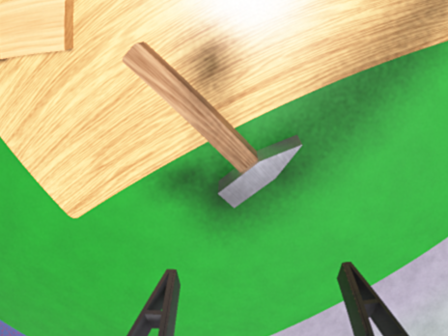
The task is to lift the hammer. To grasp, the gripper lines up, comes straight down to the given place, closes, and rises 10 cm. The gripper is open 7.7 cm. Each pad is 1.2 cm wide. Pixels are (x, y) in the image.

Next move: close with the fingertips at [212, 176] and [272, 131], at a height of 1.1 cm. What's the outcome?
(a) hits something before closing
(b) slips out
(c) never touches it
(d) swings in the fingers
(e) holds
e
